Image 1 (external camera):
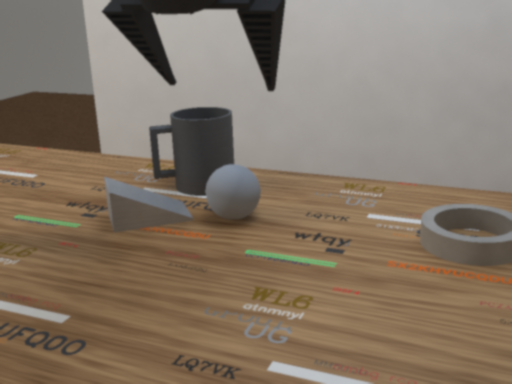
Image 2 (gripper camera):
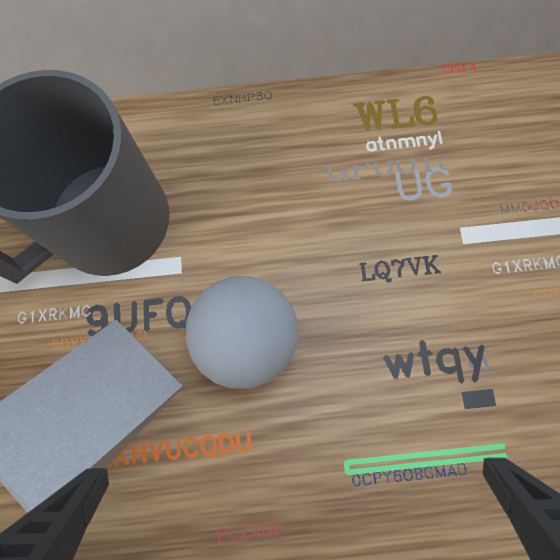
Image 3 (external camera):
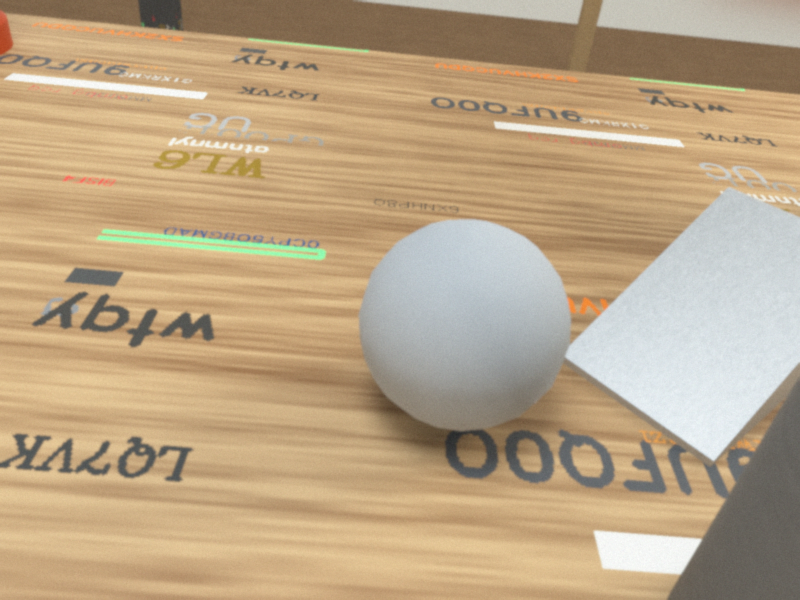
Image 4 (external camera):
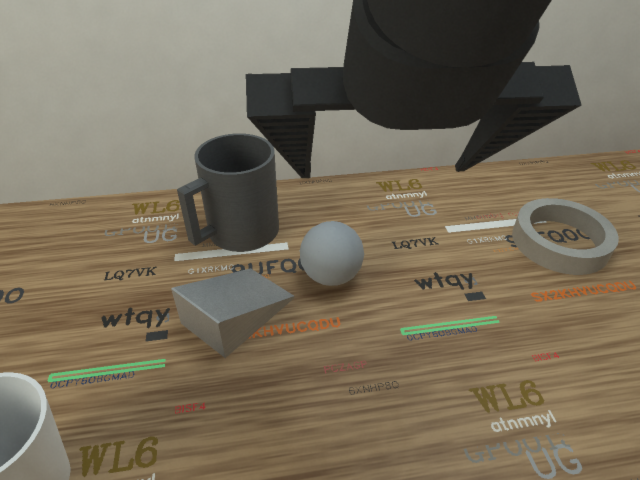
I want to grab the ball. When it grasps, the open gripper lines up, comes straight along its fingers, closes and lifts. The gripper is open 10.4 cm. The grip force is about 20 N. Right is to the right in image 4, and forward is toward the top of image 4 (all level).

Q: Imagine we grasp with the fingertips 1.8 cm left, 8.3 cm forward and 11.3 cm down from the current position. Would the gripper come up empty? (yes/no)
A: yes
